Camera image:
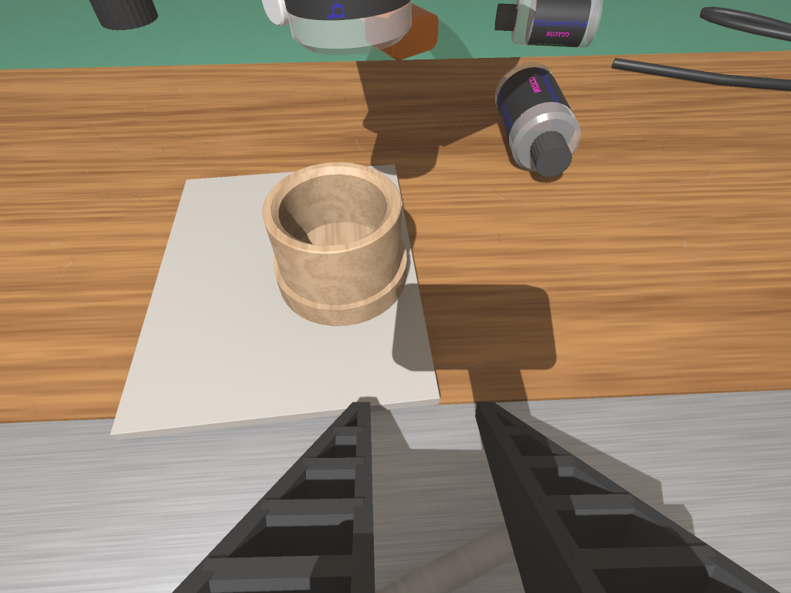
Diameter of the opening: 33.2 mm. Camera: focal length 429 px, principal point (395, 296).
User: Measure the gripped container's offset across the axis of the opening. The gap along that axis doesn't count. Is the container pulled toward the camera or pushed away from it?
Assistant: pushed
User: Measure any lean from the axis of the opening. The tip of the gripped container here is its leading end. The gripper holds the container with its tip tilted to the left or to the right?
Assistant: The tip is tilted to the right.
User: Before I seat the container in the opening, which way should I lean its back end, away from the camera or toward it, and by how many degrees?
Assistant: Toward the camera, by 5 degrees.
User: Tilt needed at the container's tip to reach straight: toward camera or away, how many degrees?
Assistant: Away, 5°
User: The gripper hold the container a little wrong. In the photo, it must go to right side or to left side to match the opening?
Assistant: Left side
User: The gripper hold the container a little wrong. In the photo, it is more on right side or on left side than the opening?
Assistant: Right side
